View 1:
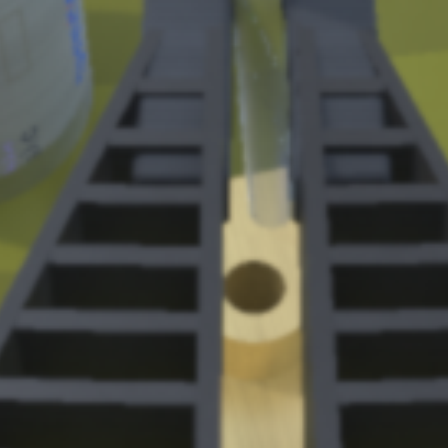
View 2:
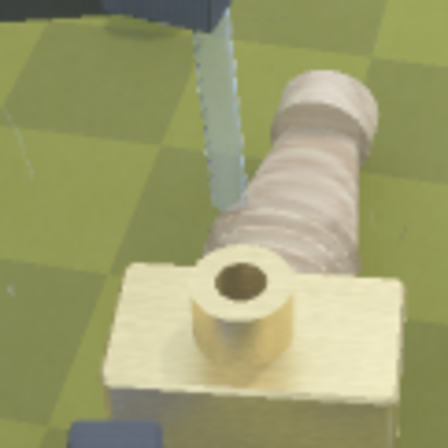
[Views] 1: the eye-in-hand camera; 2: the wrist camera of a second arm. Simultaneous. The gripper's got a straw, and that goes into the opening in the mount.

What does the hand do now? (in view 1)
Tilt the straw's top 3° right and 4° away from the camera, pivoting on its lower end. Move the straw 2.1 mm left. Then push it straight in.
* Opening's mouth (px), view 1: (254, 287)
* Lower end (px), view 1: (271, 209)
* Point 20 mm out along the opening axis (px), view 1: (255, 214)
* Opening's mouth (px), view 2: (241, 282)
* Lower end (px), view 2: (229, 200)
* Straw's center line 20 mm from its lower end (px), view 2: (219, 103)
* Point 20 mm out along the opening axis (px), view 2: (236, 200)
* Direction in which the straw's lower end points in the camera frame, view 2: [0.05, 0.71, 0.71]
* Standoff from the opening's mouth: 21.8 mm
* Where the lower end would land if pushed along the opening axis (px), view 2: (234, 289)
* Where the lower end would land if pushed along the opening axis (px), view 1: (268, 289)
